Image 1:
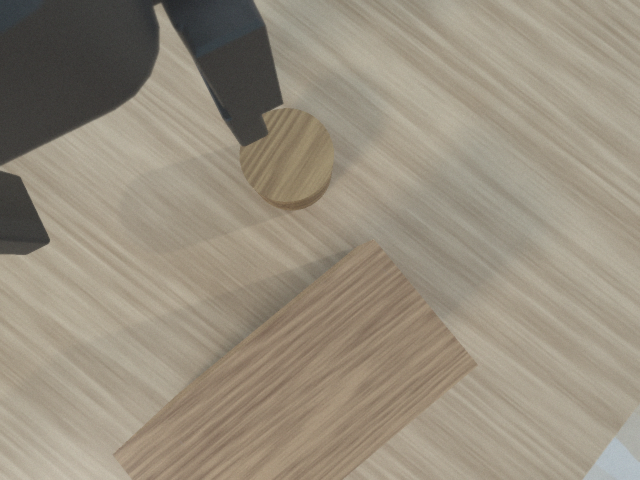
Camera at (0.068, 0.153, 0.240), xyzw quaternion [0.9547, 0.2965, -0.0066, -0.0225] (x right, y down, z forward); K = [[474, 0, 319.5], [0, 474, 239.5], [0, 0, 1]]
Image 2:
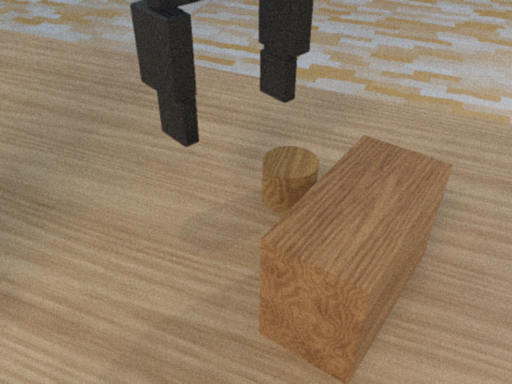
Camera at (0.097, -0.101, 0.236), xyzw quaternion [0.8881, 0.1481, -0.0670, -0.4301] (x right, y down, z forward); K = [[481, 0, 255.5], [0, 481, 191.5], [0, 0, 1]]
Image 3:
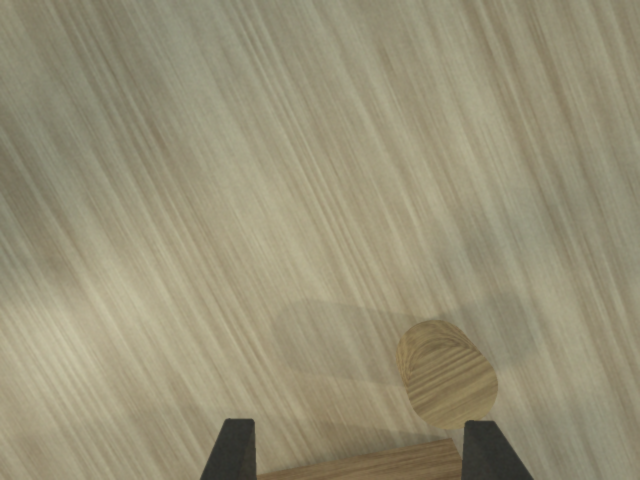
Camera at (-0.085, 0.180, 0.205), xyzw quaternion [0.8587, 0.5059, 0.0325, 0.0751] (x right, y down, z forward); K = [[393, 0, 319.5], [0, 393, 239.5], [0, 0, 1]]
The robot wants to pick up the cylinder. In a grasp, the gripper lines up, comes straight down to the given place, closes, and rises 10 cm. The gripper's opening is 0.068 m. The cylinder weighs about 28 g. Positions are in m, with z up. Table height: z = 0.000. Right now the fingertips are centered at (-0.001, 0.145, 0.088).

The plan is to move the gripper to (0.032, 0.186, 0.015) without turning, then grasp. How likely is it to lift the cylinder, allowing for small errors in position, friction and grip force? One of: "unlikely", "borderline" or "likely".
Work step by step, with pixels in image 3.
Open fingertips: (382, 369) and (515, 370)
Their height above the table: 0.015 m
Way in: clear.
The fingers overlap it by 0.019 m from their tips.
Width at the pads: 0.041 m
Once gripped, the pads press on it head-on.
Weight: about 28 g
Center of mass: (442, 370), 0.001 m horizontally from the middle of where it's gripped
The pads can hold that.
Answer: likely
